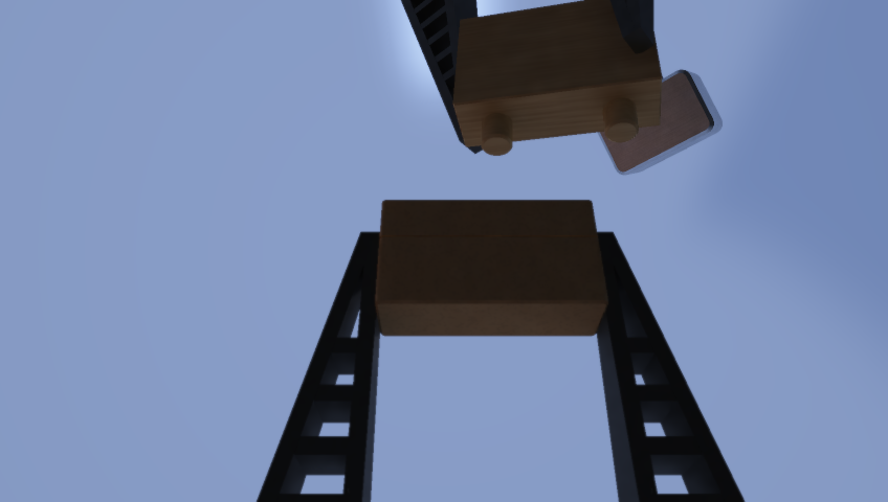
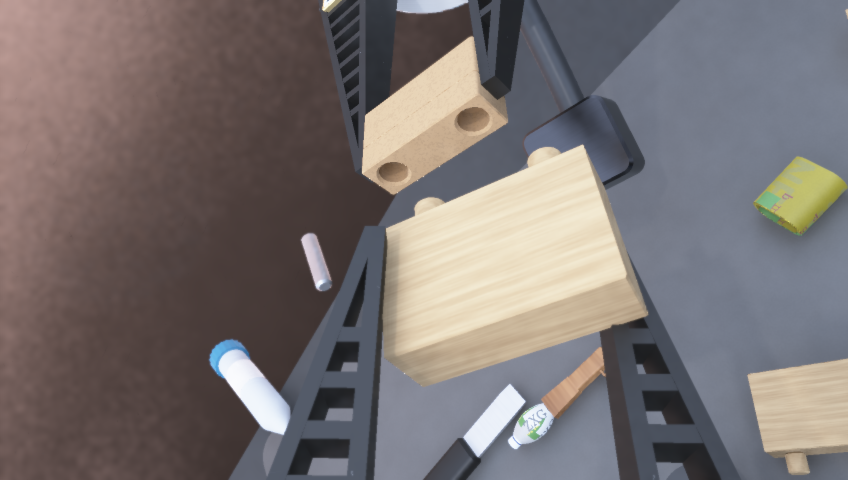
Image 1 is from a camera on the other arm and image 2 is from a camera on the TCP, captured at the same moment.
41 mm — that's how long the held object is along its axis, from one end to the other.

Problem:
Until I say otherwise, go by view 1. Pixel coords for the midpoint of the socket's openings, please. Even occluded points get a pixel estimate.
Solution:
[485, 218]
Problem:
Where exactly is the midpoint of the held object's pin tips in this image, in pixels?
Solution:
[557, 139]
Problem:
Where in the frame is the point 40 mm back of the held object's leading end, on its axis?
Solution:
[553, 30]
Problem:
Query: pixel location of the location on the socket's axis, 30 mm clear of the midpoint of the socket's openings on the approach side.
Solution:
[480, 116]
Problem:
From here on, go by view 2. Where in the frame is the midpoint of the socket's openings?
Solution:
[432, 149]
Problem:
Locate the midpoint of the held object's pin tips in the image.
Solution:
[485, 183]
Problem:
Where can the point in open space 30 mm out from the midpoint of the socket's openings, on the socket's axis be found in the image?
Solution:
[435, 237]
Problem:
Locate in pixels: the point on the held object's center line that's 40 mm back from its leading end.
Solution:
[512, 334]
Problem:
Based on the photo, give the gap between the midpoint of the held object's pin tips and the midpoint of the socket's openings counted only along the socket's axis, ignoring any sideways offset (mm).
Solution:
25 mm
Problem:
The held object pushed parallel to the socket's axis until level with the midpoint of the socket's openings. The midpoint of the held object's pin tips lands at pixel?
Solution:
[477, 109]
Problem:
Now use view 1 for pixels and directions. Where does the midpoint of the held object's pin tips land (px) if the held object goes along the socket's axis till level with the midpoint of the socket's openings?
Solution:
[569, 226]
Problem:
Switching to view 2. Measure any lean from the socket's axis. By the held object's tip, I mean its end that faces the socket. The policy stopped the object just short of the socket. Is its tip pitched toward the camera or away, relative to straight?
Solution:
Its tip is pitched away from the camera.
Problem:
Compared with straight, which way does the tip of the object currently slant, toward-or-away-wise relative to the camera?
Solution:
Away from the camera
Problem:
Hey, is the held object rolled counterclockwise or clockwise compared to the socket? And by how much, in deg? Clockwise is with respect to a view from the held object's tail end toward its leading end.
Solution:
Clockwise, 13°
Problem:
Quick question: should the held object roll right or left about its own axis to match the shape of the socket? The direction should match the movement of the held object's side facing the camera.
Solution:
Left
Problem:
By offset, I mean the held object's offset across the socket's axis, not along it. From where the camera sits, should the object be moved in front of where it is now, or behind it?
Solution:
behind
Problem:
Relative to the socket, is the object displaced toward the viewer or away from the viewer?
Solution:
Toward the viewer
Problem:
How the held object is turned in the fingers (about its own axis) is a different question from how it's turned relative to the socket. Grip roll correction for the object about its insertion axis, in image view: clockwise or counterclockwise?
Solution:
clockwise
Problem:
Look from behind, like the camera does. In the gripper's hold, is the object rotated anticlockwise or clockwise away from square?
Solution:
It's rotated anticlockwise by 28 degrees.
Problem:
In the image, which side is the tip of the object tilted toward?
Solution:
Left
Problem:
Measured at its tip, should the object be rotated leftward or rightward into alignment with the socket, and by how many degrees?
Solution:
Rightward, 3°
